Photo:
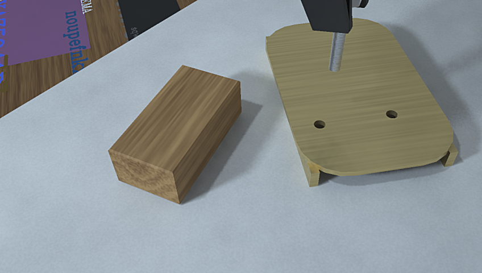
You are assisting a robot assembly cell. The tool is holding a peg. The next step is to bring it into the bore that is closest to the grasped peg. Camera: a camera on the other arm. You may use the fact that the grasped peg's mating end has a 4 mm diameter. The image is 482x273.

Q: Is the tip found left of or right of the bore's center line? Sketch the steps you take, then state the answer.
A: Tip at (334, 68), bore at (319, 124)
Gap along the axis ≈ 19.6 mm
Pushed straight in, it lands at (328, 109)
Its miss has a component of 7.1 px right
Scale that way ≈ 2.76 px/mm
Offset = 7.1 / 2.76 = 2.6 mm
Answer: Right
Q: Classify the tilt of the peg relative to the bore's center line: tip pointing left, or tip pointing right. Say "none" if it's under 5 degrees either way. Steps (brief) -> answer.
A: Tip at (334, 68)
10 mm back along its center line: (338, 44)
If it were straight, that would be at (338, 44)
The difference has a component of 0.0 px right
At about 3.1 px/mm, that's 0.0 / 3.1 = 0.0 mm
Its rear end leans asin(0.0 / 10) = 0° that way
Answer: none
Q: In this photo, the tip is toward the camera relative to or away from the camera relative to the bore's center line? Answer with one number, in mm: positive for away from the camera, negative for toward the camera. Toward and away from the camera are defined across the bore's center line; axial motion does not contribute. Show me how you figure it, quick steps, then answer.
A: Tip at (334, 68), bore at (319, 124)
Gap along the axis ≈ 19.6 mm
Pushed straight in, it lands at (328, 109)
Its miss has a component of 15.9 px away from the camera
Scale that way ≈ 1.91 px/mm
Offset = 15.9 / 1.91 = 8.3 mm
Answer: +8.3
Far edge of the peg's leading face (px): (335, 64)
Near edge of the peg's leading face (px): (334, 71)
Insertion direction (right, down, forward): [0.03, 0.68, 0.73]
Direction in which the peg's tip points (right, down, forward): [0.03, 0.68, 0.73]
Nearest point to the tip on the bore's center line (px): (324, 83)
